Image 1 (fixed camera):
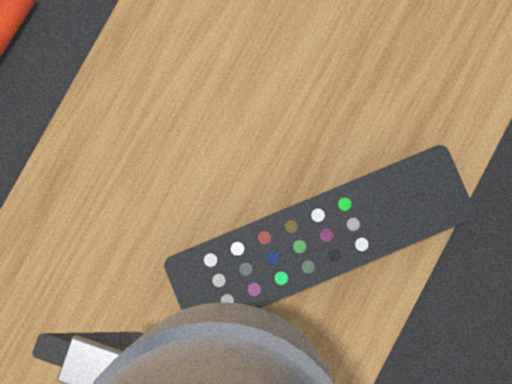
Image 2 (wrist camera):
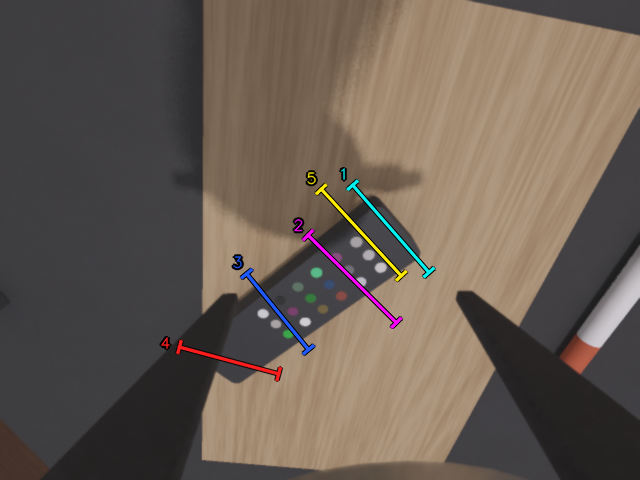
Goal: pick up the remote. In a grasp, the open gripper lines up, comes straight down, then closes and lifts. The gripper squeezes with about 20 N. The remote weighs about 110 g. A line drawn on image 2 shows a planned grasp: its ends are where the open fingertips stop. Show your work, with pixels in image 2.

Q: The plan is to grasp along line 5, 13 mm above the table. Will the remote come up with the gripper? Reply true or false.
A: Open fingertips: [321, 189] and [401, 275]
Way in: clear.
The fingers overlap it by 5 mm from their tips.
Width at the pads: 45 mm
Once gripped, the pads press on it about 5° from head-on.
Weight: about 110 g
Center of mass: [298, 299], 65 mm horizontally from the middle of where it's gripped
The pads can hold that.
Answer: true
